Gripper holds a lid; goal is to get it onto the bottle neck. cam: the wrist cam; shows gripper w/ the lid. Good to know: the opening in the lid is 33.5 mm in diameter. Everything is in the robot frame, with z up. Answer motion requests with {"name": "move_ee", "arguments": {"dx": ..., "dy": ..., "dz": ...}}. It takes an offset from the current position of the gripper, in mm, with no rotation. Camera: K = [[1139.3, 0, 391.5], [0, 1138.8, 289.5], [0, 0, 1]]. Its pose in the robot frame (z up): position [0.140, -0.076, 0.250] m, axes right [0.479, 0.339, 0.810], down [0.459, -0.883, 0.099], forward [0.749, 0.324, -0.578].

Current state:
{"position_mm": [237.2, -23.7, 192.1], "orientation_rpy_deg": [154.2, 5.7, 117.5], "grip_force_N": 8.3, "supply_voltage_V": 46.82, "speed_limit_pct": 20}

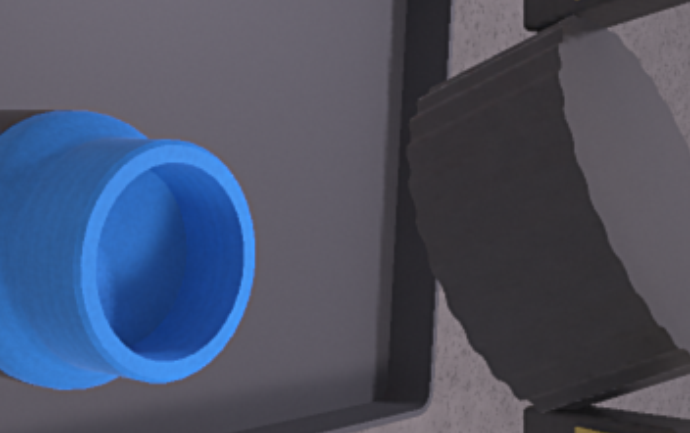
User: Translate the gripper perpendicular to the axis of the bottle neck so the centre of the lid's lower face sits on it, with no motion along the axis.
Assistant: {"name": "move_ee", "arguments": {"dx": 2.7, "dy": -5.6, "dz": 0.0}}
